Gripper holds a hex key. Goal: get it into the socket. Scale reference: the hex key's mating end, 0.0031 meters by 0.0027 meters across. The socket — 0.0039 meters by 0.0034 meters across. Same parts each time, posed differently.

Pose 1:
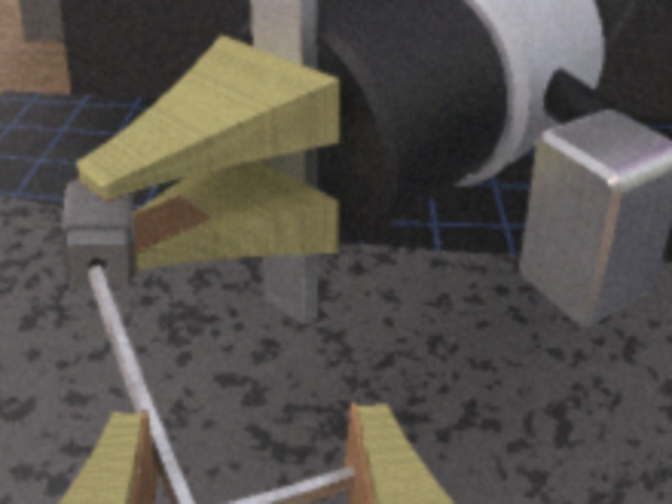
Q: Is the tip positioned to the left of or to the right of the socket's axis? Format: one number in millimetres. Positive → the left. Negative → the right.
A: 0.2
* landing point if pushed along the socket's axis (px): [97, 239]

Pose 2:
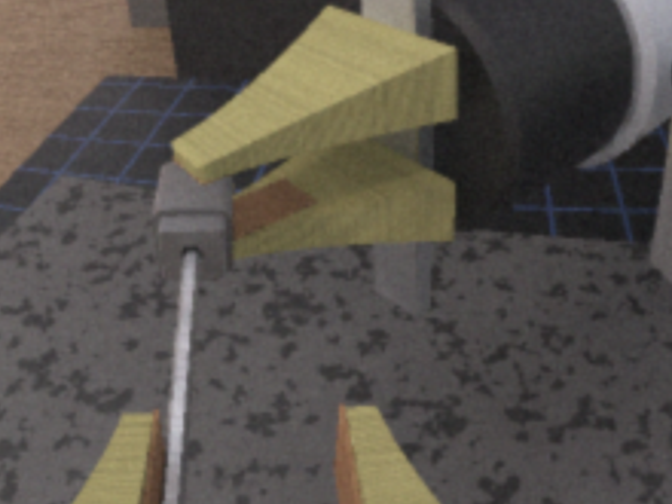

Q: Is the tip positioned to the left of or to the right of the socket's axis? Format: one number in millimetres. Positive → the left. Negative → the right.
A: 0.0
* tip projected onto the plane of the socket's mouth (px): [192, 255]

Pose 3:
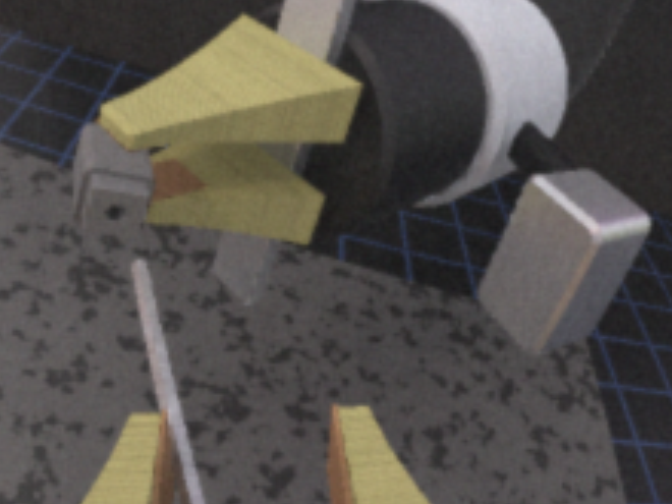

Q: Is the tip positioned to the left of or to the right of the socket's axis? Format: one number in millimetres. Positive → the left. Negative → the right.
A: -3.1
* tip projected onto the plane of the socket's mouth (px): [132, 217]

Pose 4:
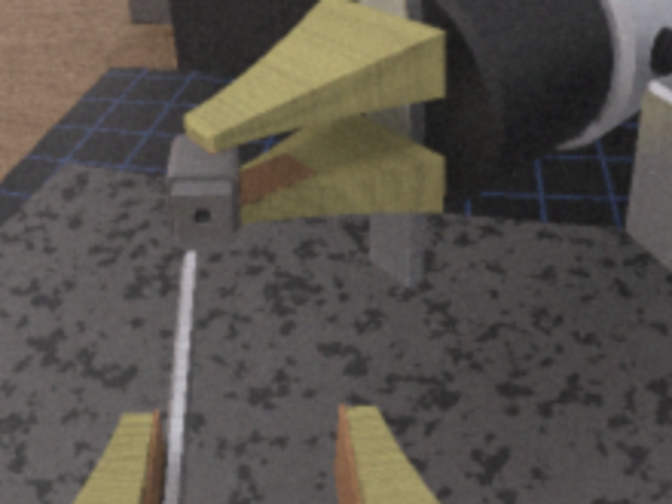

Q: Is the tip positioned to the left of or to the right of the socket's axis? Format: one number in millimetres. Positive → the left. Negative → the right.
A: 1.4
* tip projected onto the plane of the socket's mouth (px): [195, 215]

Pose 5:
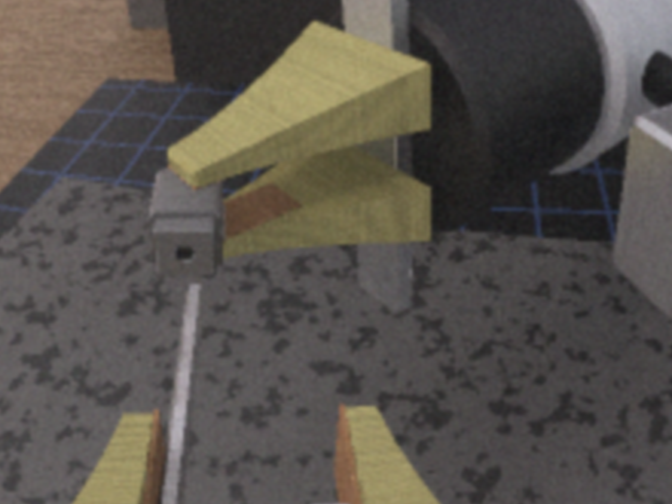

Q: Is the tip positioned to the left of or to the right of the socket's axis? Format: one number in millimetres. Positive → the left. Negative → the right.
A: -2.7
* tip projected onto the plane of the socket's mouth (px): [198, 253]

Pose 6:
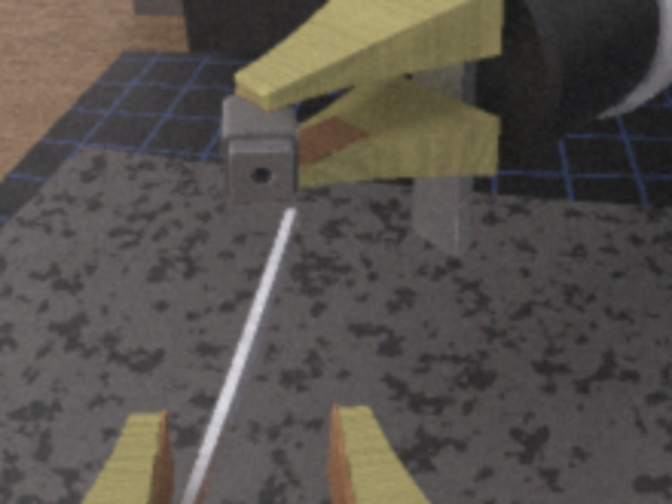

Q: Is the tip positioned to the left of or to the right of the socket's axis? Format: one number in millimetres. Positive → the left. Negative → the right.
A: -4.6
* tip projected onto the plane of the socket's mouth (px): [286, 174]

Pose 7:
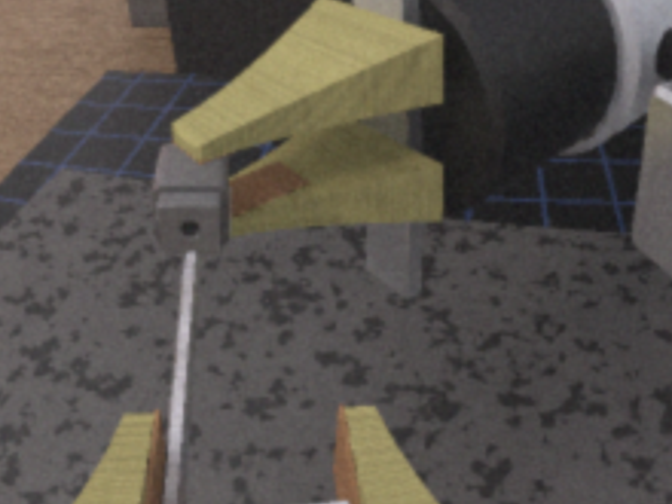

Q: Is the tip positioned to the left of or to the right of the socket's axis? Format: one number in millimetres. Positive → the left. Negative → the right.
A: -1.0
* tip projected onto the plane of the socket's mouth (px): [194, 232]
